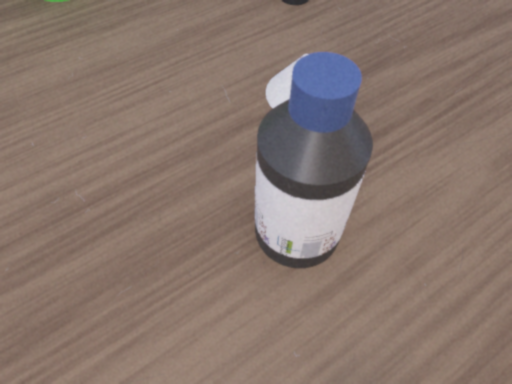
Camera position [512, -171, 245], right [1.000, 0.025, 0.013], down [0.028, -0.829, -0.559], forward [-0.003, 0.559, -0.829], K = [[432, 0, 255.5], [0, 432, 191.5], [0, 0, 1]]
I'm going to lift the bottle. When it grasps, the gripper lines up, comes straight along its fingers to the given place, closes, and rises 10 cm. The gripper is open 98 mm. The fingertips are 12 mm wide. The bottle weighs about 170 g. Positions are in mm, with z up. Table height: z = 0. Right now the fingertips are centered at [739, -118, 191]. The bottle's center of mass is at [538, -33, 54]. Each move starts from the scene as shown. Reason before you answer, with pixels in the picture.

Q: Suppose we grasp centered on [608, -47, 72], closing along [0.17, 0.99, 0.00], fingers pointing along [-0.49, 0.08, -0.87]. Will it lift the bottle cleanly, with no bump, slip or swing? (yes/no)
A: Open fingertips: [459, 277] and [447, 115]
Their height above the table: 72 mm
Way in: clear.
Between the pads: nothing. They close 56 mm to the side of it.
Answer: no

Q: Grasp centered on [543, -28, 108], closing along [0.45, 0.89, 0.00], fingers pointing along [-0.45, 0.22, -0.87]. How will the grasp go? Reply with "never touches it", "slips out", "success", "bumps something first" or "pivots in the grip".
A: Open fingertips: [280, 178] and [366, 40]
Their height above the table: 108 mm
Way in: clear.
The fingers overlap it by 23 mm from their tips.
Width at the pads: 28 mm
Once gripped, the pads press on it head-on.
Weight: about 170 g
Center of mass: [306, 181]
The pads can hold that.
Answer: success

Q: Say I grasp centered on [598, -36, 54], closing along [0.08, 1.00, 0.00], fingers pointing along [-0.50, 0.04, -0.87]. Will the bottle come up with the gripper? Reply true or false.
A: Open fingertips: [427, 271] and [408, 121]
Their height above the table: 54 mm
Way in: clear.
Between the pads: nothing. They close 31 mm to the side of it.
Answer: false

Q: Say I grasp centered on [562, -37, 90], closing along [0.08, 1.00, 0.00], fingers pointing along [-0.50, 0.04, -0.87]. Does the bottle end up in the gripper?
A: Open fingertips: [369, 235] and [361, 74]
Their height above the table: 90 mm
Way in: clear.
The fingers overlap it by 5 mm from their tips.
They meet a corner or a slope.
That's too steep for friction to hold.
Answer: No

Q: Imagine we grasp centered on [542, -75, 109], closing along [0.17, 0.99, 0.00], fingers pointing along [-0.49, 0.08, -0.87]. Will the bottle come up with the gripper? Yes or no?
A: Open fingertips: [322, 307] and [346, 97]
Their height above the table: 109 mm
Way in: a finger hits the bottle at [350, 78].
Answer: No
